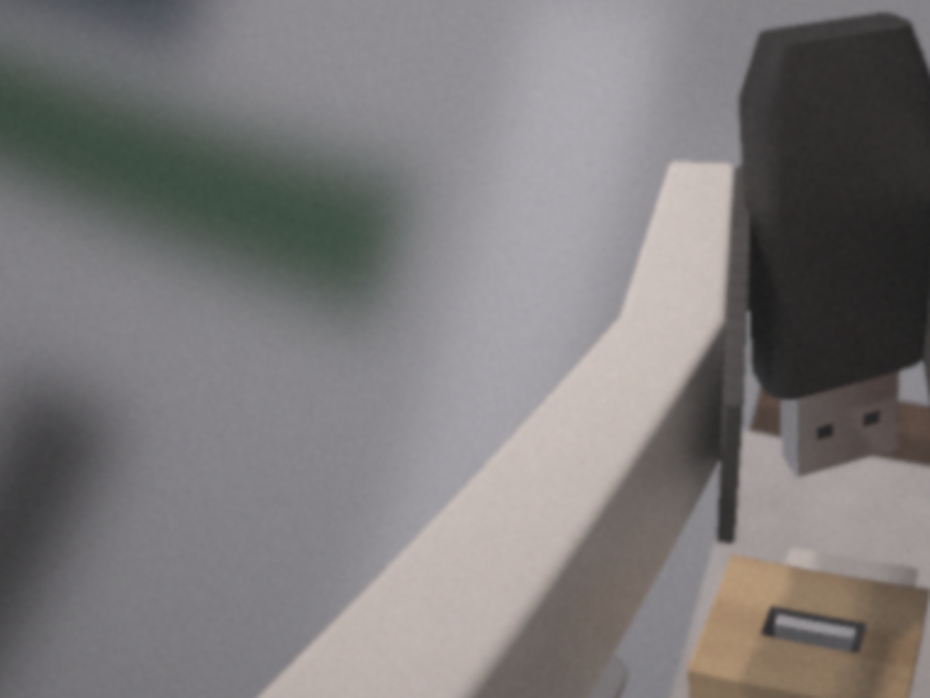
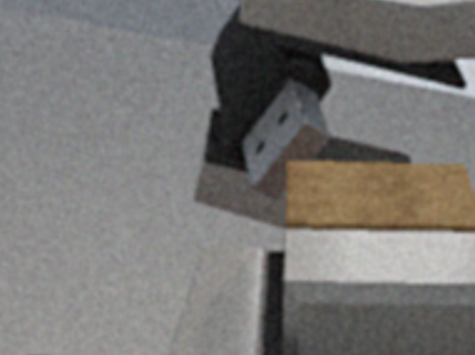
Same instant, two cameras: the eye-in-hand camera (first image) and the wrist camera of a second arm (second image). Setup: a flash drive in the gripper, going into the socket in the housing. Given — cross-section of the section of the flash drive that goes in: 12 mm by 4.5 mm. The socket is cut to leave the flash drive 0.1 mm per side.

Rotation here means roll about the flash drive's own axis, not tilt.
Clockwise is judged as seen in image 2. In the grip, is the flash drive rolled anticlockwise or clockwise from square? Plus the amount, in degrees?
20° clockwise
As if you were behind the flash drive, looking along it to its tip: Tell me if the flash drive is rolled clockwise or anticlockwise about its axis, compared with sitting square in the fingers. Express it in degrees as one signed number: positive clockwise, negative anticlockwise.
-20
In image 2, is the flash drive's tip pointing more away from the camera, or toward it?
Toward
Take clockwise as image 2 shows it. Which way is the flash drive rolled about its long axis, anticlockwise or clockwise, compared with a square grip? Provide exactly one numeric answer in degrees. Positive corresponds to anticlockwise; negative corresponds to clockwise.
-20
